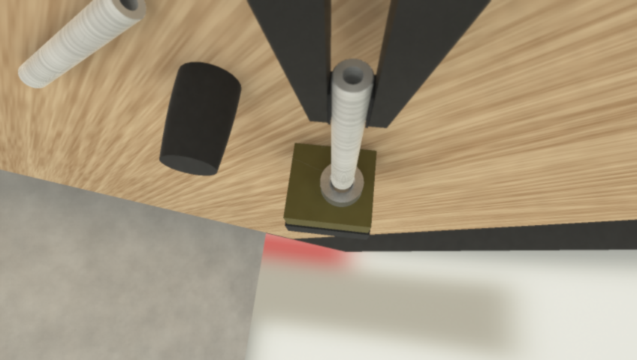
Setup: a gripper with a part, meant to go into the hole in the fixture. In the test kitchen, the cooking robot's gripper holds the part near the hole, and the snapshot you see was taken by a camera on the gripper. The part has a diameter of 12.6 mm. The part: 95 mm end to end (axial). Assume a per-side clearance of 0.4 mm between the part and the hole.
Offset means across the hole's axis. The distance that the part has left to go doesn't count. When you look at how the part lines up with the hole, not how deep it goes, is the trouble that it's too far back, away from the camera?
No

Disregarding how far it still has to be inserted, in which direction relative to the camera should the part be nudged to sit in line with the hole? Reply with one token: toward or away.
away
